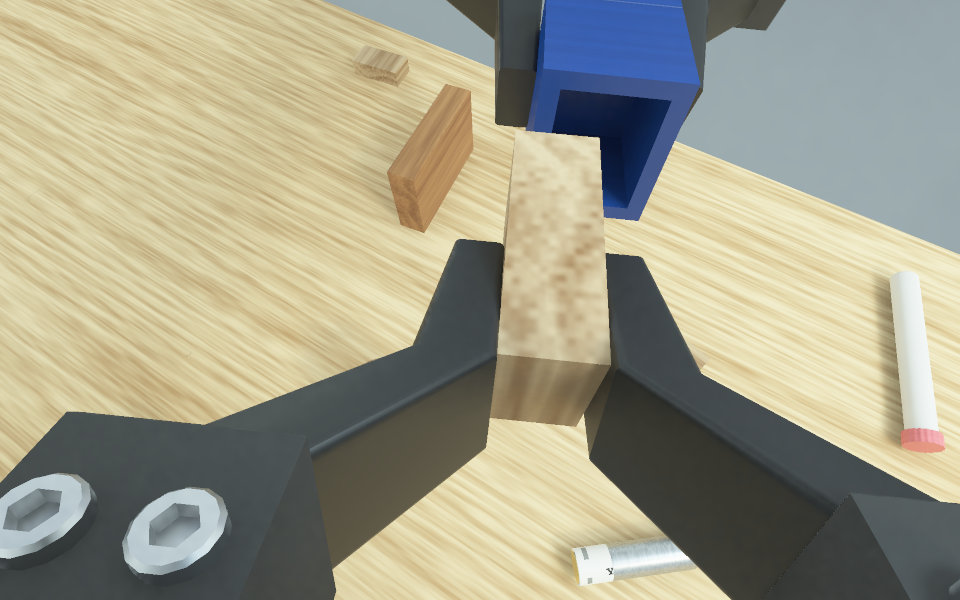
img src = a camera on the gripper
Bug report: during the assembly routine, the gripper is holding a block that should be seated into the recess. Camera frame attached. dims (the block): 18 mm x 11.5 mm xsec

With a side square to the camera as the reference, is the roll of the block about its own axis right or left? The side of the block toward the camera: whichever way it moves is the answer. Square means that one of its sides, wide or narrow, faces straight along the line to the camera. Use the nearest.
Right

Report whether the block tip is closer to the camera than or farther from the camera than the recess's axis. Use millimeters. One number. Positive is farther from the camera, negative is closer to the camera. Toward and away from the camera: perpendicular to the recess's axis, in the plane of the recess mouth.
-4

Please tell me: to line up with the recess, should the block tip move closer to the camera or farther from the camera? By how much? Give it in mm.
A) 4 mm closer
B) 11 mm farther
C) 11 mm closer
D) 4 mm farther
D

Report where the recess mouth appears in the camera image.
(597, 155)

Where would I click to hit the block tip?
(547, 182)

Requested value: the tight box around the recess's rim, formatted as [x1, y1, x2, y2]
[538, 89, 671, 208]

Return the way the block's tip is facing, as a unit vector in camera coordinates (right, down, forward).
[0.09, -0.83, 0.55]

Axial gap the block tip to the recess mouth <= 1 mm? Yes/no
No

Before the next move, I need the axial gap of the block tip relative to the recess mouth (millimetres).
10 mm

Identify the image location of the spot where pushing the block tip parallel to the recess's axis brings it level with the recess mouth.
(548, 139)

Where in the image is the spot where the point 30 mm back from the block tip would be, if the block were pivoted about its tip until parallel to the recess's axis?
(542, 359)
